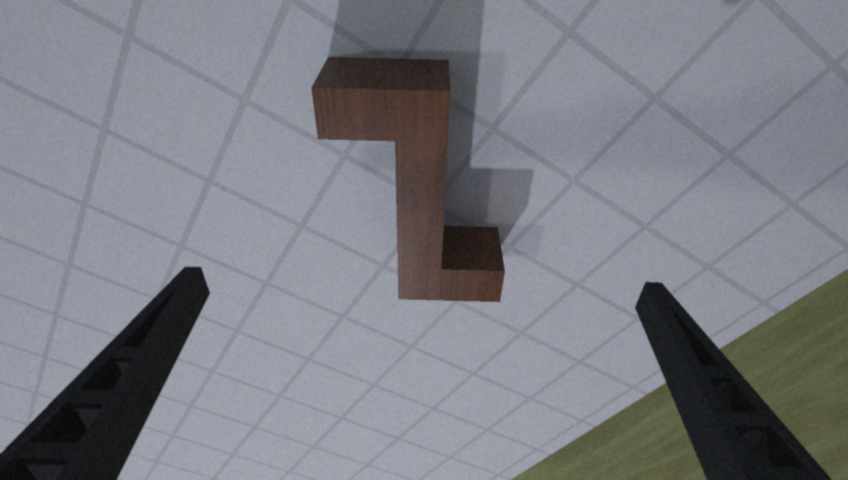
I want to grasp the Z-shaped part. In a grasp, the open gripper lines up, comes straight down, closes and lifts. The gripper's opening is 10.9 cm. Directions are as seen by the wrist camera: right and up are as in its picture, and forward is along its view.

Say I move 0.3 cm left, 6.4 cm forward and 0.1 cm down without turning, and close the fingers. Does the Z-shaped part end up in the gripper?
No.

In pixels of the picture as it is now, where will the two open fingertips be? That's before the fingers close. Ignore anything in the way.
[273, 269] and [559, 279]

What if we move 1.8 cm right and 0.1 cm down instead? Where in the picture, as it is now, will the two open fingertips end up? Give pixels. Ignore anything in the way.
[277, 286] and [711, 300]

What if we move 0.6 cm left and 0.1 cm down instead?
[183, 283] and [617, 297]
